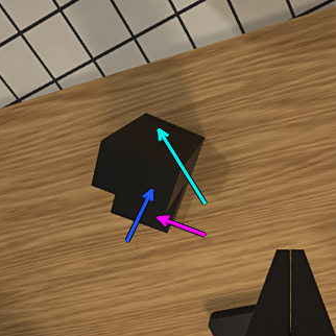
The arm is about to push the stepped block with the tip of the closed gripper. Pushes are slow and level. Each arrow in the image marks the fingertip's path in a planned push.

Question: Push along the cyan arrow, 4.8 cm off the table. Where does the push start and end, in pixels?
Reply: From (204, 202) to (159, 130)

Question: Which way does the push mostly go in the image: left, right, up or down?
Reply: up

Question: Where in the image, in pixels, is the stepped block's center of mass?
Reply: (153, 170)

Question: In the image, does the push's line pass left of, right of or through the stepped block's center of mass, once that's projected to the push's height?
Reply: Right of it

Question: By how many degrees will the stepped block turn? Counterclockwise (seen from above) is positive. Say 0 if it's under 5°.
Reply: 27
